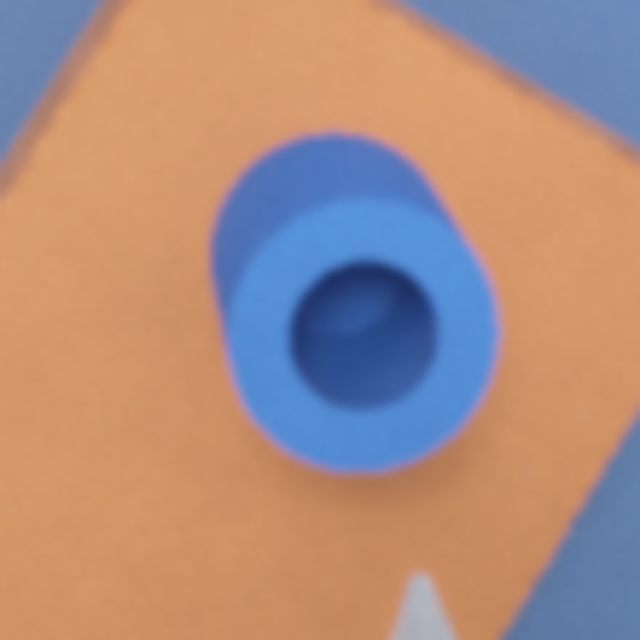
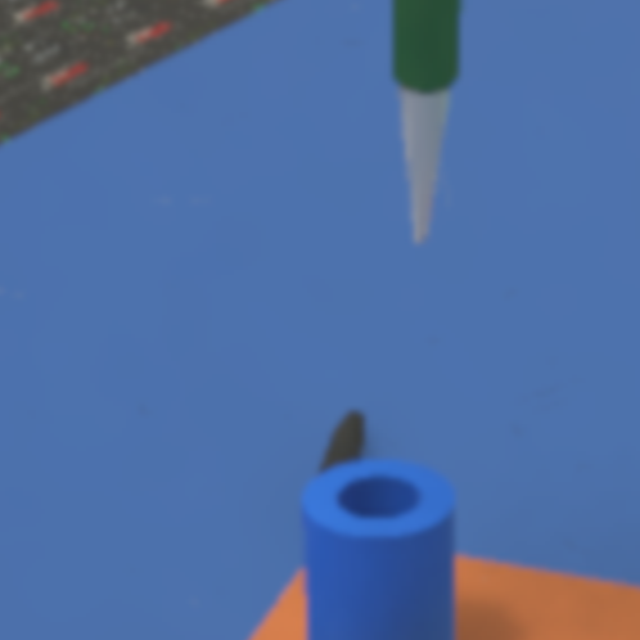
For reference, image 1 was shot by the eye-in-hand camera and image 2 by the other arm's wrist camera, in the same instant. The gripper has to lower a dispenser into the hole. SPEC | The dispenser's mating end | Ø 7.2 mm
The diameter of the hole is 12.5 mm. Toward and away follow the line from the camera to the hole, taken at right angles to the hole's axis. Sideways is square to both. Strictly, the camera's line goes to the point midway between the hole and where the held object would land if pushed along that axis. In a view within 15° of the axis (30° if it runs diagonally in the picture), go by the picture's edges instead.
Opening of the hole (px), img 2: [379, 497]
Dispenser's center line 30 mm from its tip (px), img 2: [426, 42]
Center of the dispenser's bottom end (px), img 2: [420, 240]
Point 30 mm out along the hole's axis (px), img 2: [376, 313]
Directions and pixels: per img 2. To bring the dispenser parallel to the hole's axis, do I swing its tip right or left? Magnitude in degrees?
Right, 1 deg
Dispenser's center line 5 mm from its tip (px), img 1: [420, 610]
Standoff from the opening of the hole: 41 mm
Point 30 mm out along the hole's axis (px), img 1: [407, 443]
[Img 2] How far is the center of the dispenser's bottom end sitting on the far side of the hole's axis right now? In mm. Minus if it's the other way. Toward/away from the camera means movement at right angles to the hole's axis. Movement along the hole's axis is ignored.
+1
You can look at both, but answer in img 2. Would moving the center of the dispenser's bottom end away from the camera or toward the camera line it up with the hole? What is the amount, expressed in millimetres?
Toward, 1 mm
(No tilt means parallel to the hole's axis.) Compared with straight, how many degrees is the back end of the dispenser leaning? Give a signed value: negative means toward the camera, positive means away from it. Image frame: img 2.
-6°
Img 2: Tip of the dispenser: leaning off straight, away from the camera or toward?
Away
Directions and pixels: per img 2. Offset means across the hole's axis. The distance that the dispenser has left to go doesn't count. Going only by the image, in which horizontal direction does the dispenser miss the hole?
Rightward
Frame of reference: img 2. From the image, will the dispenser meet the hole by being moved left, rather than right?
Yes
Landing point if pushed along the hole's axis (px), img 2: [422, 493]
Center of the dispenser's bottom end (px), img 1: [419, 584]
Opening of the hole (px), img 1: [363, 335]
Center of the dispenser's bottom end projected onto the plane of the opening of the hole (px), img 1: [357, 413]
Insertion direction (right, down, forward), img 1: [-0.14, 0.00, 0.99]
